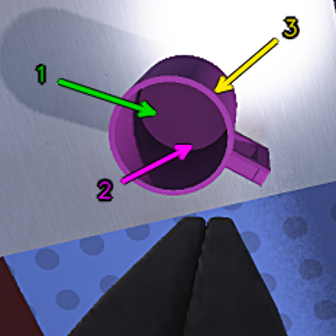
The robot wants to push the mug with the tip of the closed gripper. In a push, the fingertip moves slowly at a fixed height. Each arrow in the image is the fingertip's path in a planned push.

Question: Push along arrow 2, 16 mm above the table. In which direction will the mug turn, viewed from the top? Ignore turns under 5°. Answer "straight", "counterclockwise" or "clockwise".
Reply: counterclockwise

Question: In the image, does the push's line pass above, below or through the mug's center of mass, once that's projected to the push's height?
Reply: Below it

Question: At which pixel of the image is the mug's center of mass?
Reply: (188, 121)

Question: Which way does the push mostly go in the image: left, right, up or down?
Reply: right

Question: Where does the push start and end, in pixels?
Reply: From (123, 181) to (189, 147)
